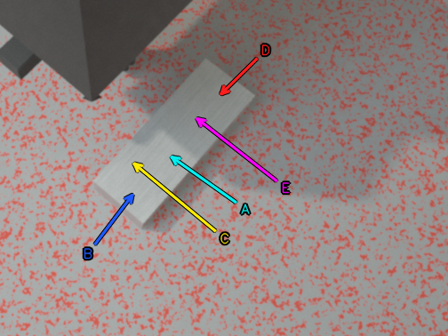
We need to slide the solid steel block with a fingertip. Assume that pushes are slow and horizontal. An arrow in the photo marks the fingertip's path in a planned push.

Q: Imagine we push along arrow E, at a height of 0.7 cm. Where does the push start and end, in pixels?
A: From [276, 180] to [197, 118]

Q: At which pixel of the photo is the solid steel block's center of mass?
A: [173, 143]

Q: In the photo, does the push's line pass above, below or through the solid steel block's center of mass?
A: Above it

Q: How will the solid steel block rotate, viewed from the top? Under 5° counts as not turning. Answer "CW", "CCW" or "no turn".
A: CCW
